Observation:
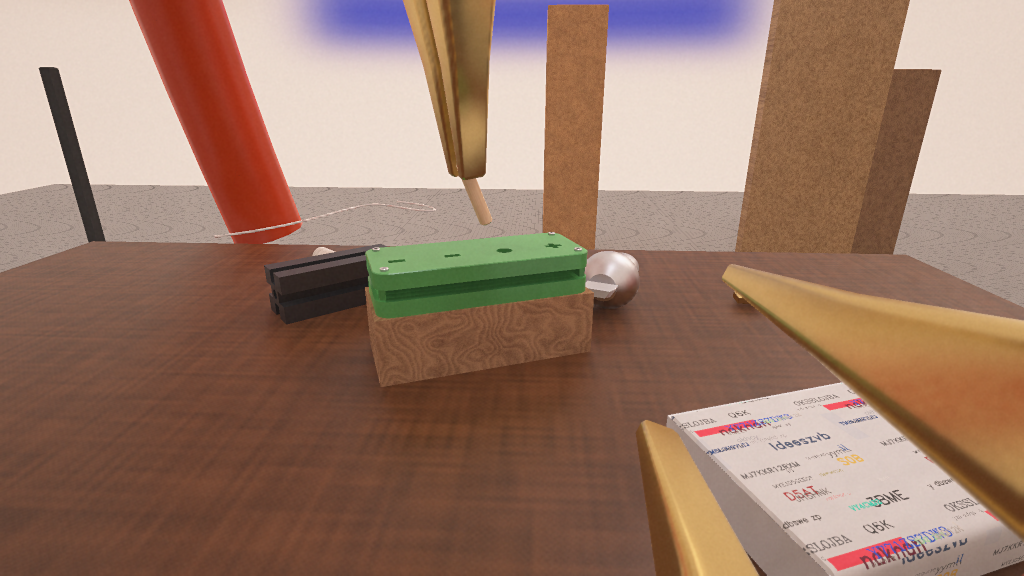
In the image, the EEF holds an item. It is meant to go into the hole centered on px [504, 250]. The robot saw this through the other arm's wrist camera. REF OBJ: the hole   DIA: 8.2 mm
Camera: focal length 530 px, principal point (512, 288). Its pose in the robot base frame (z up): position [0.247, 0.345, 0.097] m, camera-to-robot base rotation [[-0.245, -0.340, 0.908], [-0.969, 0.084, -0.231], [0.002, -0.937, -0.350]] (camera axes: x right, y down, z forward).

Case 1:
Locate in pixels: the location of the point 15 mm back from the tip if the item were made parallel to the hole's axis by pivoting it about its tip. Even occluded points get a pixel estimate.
(486, 190)

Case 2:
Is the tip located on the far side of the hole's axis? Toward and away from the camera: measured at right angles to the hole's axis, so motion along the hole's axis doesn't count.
no

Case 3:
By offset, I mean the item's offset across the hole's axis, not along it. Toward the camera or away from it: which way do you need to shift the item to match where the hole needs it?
Away

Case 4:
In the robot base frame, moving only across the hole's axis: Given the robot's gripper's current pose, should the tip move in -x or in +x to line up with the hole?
+x

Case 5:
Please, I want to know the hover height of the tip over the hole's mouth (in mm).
19

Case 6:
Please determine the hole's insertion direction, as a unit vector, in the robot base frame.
[0.00, 0.00, -1.00]

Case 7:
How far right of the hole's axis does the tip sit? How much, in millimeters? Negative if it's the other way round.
-8

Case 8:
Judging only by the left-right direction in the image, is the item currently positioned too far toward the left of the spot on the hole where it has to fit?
Yes

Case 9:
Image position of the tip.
(486, 222)

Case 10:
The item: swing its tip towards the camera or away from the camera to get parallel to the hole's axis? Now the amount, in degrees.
14° towards

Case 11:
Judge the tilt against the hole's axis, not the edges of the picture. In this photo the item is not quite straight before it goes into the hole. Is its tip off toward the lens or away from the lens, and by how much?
Away from the lens, 14°

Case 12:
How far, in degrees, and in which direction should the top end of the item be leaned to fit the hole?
19° to the right

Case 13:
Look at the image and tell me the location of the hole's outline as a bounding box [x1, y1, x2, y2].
[496, 248, 512, 252]

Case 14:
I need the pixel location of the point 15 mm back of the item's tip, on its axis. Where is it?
(475, 194)

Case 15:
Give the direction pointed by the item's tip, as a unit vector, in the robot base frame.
[0.15, -0.37, -0.92]

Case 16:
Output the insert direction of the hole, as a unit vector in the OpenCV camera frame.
[0.00, 0.94, 0.35]

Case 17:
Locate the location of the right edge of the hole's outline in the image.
(512, 250)

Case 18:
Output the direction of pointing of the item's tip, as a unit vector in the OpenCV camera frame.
[0.32, 0.78, 0.54]

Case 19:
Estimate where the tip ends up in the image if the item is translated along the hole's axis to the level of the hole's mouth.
(487, 261)

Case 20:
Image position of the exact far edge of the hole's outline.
(504, 248)
